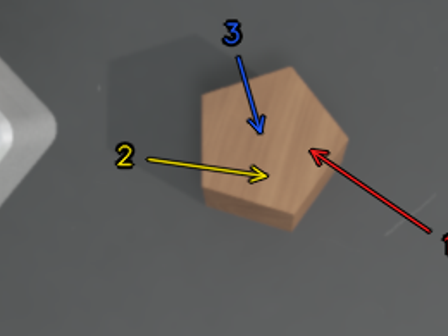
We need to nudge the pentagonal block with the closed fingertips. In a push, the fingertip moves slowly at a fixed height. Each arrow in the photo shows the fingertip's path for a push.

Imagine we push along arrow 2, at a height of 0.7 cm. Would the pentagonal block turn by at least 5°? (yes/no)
yes

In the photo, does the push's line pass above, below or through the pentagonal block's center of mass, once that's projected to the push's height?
Below it

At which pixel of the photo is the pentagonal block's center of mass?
(267, 151)

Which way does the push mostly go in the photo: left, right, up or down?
right

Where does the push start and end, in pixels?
From (148, 159) to (265, 176)
